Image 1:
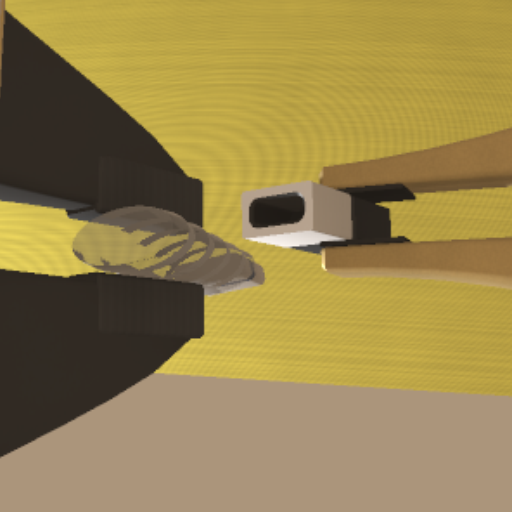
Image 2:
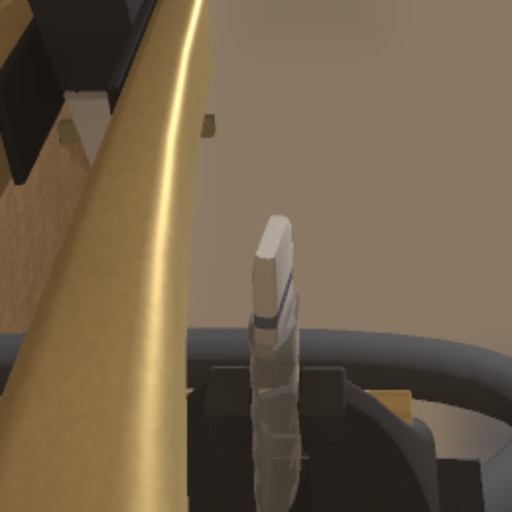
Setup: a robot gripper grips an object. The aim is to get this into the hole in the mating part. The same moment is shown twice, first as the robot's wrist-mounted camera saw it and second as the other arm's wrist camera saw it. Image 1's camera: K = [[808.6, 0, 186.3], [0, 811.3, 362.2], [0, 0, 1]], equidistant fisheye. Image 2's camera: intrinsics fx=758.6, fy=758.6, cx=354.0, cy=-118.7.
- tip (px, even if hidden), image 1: x=237, y=281
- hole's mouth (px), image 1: x=276, y=210
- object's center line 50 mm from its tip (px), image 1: x=146, y=245
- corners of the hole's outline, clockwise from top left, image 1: x=251, y=202, x=301, y=193, x=302, y=219, x=251, y=226
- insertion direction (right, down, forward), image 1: [0.66, 0.00, 0.75]
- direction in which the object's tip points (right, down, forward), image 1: [0.33, 0.01, 0.94]
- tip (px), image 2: x=272, y=236
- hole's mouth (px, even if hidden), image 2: x=144, y=113
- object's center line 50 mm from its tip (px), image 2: x=277, y=448
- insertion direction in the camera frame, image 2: [0.01, -0.78, -0.62]
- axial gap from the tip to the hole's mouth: 25.5 mm
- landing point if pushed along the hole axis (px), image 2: x=262, y=155
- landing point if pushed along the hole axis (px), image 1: x=303, y=290
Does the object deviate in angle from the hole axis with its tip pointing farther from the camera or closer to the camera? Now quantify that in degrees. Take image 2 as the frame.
farther, 21 degrees
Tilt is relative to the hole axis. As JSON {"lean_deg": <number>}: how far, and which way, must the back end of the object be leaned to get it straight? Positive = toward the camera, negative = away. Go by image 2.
{"lean_deg": -21}
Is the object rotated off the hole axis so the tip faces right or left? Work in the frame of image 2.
right
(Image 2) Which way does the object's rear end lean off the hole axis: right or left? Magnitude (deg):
left, 7 degrees
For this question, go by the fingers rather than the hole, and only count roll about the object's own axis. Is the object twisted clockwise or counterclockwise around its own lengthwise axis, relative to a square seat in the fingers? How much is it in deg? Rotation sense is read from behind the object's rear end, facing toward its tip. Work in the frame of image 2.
counterclockwise, 10 degrees
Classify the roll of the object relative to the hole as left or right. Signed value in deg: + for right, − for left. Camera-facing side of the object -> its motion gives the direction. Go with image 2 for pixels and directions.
-10
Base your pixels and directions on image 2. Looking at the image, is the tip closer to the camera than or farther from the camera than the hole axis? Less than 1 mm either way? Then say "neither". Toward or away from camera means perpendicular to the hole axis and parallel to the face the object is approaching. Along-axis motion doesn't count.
closer
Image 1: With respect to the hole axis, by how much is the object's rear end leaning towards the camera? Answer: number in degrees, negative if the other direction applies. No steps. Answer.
21
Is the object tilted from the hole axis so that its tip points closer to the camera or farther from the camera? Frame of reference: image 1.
farther
